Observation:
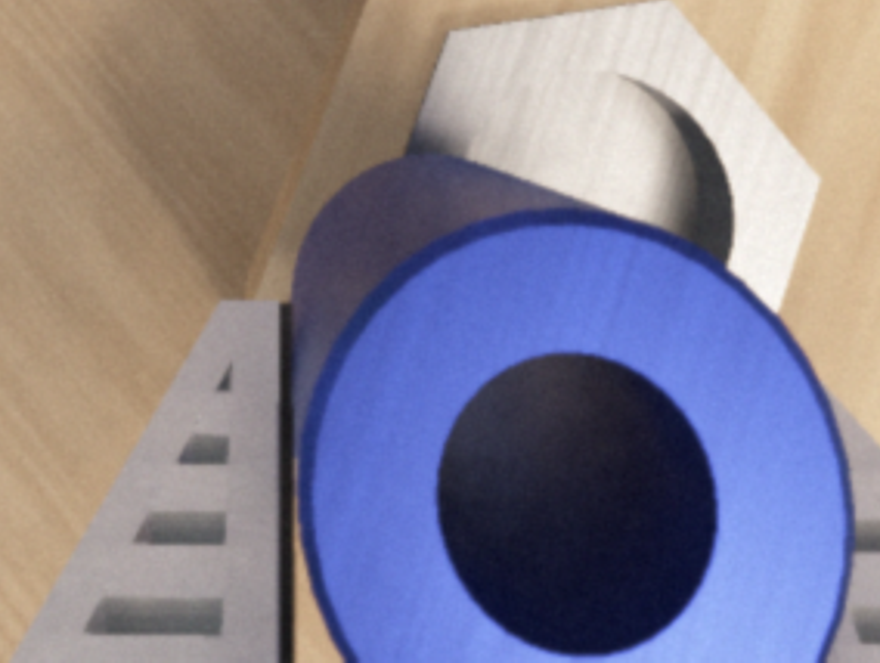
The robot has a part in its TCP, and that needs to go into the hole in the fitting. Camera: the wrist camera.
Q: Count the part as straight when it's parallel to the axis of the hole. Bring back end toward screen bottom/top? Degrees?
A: Toward screen bottom, 4°

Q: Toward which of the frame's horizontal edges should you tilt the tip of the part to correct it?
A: Toward the top edge

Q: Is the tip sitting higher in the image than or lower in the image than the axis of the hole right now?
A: lower
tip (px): (434, 303)
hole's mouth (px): (595, 212)
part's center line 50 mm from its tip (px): (500, 395)
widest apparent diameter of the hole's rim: 292 px
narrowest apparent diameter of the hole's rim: 275 px
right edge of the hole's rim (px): (735, 213)
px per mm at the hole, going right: 8.9
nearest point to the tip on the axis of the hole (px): (625, 235)
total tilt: 4°
